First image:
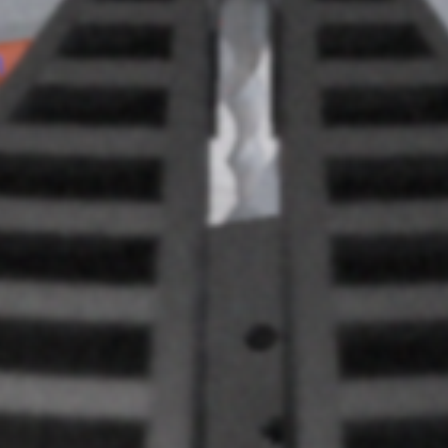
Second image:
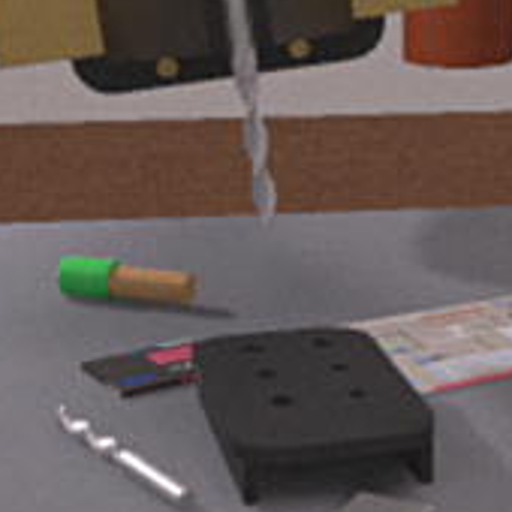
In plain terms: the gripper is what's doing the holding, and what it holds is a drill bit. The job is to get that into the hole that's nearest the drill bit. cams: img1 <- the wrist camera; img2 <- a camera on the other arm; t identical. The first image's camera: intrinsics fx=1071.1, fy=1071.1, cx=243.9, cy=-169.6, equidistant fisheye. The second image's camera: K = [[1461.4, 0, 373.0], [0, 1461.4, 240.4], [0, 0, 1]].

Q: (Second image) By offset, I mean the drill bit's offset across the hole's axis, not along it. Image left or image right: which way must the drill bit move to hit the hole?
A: Image right
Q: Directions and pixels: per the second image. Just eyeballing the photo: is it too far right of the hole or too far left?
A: It's too far left.
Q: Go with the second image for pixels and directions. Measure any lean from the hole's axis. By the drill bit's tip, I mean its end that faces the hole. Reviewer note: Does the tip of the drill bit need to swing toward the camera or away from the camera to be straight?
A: The tip needs to swing 3.4° away from the camera.
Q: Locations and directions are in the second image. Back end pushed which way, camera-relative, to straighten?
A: Toward the camera.
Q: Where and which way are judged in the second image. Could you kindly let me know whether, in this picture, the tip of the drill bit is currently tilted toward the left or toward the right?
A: The tip is tilted toward the right.
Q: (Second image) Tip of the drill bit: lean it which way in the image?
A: Left
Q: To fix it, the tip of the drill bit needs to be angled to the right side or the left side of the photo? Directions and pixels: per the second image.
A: It needs to be angled to the left side.
